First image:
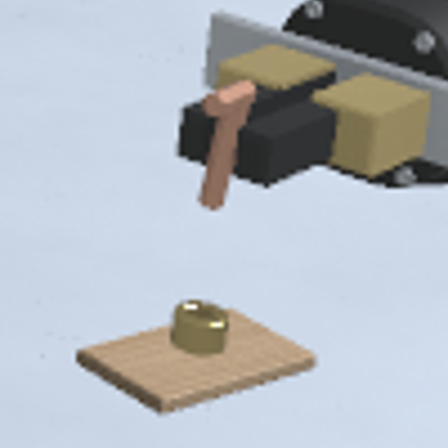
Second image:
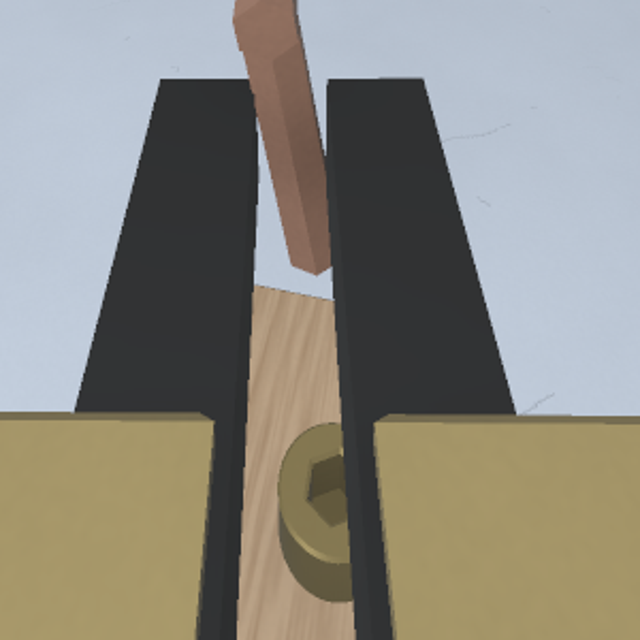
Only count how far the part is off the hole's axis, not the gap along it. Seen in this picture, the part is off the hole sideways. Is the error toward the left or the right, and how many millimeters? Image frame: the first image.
Toward the left, 1.2 mm

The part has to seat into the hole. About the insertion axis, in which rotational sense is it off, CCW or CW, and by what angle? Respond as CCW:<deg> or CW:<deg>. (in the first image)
CCW:12.1

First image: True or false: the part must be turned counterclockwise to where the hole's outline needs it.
False

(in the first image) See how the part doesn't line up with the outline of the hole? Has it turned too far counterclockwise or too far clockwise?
counterclockwise

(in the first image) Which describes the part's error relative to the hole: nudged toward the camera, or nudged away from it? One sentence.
It's nudged toward the camera.

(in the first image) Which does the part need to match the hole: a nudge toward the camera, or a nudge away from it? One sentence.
It needs a nudge away from the camera.

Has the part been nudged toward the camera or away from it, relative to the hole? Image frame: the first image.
Toward it

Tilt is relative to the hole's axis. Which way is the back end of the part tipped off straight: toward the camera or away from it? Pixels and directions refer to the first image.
The back end is tipped toward the camera.

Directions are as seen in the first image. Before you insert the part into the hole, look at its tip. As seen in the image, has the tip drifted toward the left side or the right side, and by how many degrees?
The left side, 6.7 degrees

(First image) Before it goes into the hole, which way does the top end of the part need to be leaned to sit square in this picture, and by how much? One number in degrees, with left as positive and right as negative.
6.7°

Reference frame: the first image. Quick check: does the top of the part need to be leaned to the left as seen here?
Yes.
